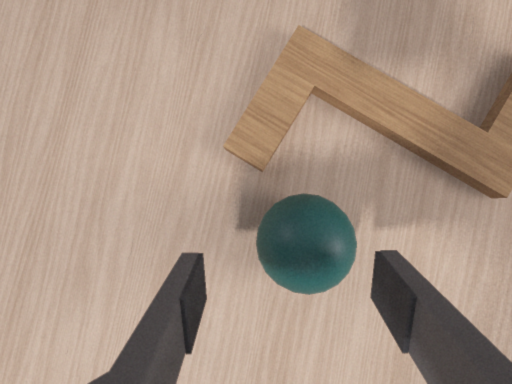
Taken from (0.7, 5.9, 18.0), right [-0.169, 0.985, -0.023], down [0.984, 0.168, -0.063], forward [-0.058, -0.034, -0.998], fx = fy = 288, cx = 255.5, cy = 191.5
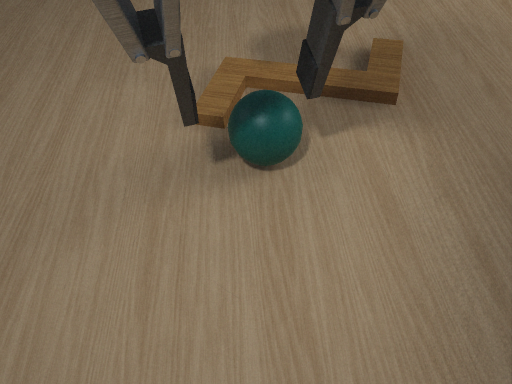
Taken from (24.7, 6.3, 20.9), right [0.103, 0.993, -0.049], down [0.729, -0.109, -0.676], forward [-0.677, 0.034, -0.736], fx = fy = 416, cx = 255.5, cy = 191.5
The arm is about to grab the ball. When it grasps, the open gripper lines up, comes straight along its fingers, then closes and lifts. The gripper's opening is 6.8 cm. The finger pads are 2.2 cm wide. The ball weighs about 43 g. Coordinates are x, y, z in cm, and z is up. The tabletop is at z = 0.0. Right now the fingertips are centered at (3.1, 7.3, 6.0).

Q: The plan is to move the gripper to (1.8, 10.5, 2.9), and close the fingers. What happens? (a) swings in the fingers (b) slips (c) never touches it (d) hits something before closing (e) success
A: d

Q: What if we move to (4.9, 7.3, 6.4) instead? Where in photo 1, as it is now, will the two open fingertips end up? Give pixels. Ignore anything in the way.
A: (195, 321) and (369, 320)

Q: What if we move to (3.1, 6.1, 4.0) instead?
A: (189, 262) and (331, 260)

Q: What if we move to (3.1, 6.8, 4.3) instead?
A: (201, 266) and (347, 264)

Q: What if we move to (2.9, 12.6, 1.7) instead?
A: (313, 269) and (437, 268)

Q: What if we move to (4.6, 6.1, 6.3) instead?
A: (167, 307) and (337, 305)

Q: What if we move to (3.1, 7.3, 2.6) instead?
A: (218, 261) and (347, 259)

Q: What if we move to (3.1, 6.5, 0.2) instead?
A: (210, 251) and (321, 250)

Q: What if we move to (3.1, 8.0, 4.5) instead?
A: (226, 271) and (374, 269)
